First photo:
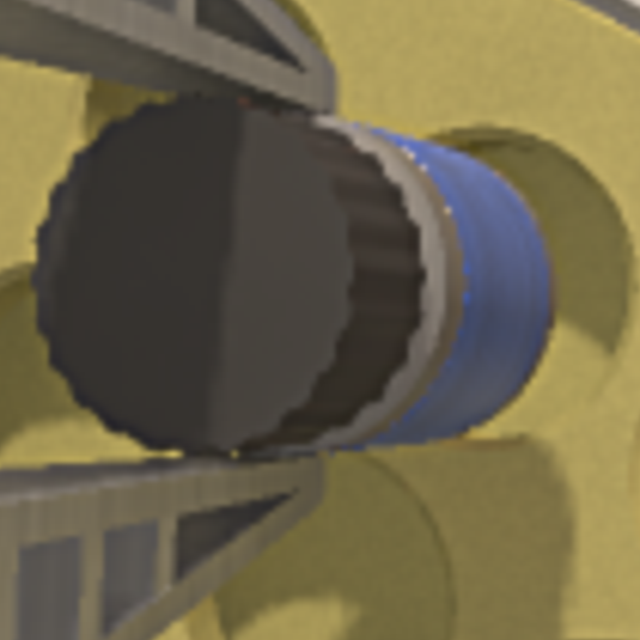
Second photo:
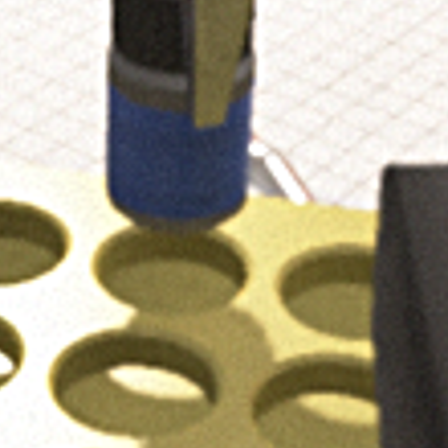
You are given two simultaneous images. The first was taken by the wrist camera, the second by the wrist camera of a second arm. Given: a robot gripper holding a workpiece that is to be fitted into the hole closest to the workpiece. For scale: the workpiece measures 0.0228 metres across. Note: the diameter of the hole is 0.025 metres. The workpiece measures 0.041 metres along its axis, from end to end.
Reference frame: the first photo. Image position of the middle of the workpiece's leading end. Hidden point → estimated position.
[422, 294]
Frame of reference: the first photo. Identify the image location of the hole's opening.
[477, 287]
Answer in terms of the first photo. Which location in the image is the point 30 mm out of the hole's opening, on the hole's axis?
[339, 273]
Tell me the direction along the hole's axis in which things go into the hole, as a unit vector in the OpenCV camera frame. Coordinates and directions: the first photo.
[0.42, 0.08, 0.90]
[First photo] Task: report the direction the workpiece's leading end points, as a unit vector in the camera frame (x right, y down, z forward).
[0.42, 0.08, 0.90]
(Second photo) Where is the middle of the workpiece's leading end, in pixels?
[176, 202]
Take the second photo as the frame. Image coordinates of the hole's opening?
[172, 266]
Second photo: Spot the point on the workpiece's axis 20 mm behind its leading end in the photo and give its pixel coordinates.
[180, 91]
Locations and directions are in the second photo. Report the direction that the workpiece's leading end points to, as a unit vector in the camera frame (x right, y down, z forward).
[-0.05, 0.80, 0.60]
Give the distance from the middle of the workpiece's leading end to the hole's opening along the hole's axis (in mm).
13
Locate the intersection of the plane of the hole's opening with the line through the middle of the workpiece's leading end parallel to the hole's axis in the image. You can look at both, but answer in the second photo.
[173, 269]
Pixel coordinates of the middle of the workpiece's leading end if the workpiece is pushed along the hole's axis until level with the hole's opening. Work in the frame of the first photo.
[476, 299]
